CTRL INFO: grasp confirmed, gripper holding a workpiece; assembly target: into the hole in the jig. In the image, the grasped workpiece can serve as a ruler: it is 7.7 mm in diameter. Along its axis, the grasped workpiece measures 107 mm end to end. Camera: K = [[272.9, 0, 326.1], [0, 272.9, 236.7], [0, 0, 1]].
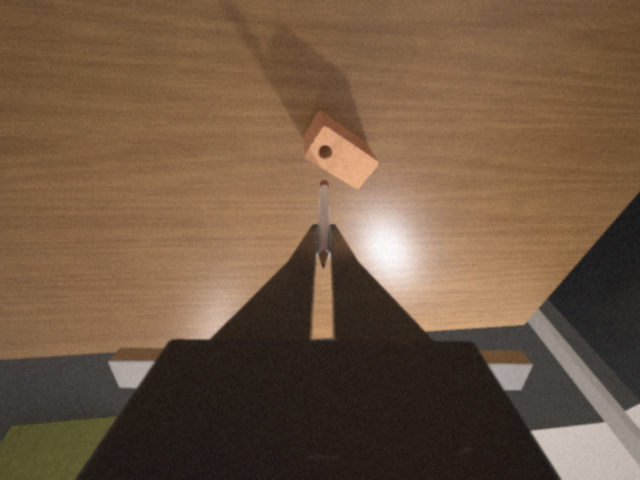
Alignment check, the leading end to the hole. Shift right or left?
Right
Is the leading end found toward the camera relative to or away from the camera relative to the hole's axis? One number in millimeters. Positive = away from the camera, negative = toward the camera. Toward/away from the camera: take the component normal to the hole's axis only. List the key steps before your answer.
Leading end at (324, 183), hole at (325, 152)
Gap along the axis ≈ 5.7 mm
Pushed straight in, it lands at (323, 180)
Its miss has a component of 27.1 px away from the camera
Scale that way ≈ 1.1 px/mm
Offset = 27.1 / 1.1 = 24.6 mm
So: 24.6
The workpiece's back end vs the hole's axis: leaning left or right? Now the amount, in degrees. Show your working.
Leading end at (324, 183)
50 mm back along its center line: (324, 213)
If it were straight, that would be at (330, 216)
The difference has a component of 6.1 px left
At about 1.39 px/mm, that's 6.1 / 1.39 = 4.4 mm
Its back end leans asin(4.4 / 50) = 5° that way, so its leading end points right
So: Left, 5°
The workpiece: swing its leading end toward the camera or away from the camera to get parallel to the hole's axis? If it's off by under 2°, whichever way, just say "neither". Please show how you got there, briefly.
Leading end at (324, 183)
50 mm back along its center line: (324, 213)
If it were straight, that would be at (330, 216)
The difference has a component of 3.4 px toward the camera
At about 1.14 px/mm, that's 3.4 / 1.14 = 3.0 mm
Its back end leans asin(3.0 / 50) = 3° that way, so its leading end points away from the camera
So: Toward
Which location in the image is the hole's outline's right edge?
(331, 150)
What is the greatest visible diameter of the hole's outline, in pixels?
14 px
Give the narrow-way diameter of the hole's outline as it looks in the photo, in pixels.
13 px
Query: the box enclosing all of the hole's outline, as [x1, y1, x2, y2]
[318, 145, 331, 158]
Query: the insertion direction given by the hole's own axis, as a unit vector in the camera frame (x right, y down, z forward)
[-0.10, -0.63, 0.77]
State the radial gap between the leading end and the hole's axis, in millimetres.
25.5 mm
